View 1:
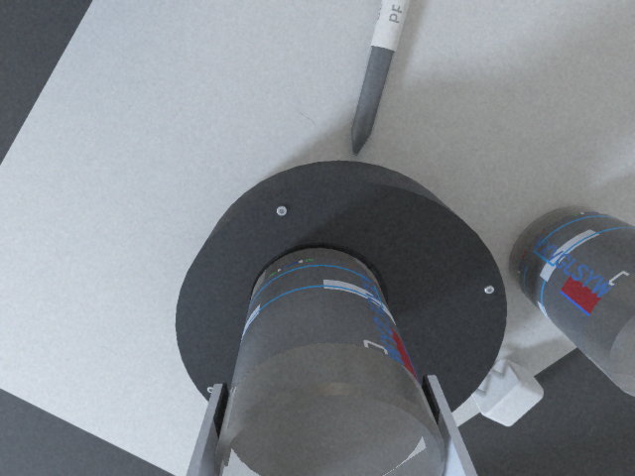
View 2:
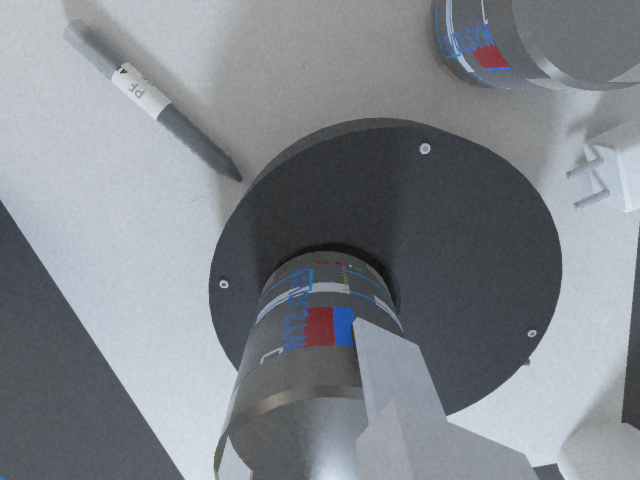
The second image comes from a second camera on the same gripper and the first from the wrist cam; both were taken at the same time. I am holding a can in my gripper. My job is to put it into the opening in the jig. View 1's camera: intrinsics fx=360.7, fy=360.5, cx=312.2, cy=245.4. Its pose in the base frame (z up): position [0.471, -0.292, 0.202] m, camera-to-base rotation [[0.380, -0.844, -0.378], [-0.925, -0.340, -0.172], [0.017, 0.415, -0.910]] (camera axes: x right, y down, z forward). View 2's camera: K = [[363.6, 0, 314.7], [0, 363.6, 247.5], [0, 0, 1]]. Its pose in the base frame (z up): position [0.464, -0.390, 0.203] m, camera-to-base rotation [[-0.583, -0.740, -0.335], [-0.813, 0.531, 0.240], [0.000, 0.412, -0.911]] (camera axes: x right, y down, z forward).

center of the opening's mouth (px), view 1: [319, 305]
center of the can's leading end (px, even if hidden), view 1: [316, 306]
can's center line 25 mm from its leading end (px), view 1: [319, 337]
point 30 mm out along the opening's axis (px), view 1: [321, 343]
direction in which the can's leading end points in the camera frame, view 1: [-0.04, -0.39, 0.92]
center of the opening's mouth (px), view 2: [331, 304]
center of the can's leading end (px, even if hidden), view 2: [325, 309]
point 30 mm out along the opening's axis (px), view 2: [333, 343]
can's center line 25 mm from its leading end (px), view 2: [326, 341]
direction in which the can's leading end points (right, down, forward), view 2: [0.01, -0.39, 0.92]
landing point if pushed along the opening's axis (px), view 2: [324, 304]
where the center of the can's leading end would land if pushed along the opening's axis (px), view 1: [316, 300]

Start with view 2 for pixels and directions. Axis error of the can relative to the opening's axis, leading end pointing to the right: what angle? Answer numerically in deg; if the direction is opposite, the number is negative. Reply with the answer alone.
+0.4

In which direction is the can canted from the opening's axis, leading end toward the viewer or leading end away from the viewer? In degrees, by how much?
away, 1.7°

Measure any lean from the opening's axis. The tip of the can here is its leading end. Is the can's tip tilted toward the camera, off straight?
No.

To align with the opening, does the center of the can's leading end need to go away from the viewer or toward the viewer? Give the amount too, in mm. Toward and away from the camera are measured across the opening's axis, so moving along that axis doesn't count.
away, 0.6 mm

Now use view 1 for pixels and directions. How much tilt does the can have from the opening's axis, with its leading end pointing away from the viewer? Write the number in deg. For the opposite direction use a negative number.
+1.3
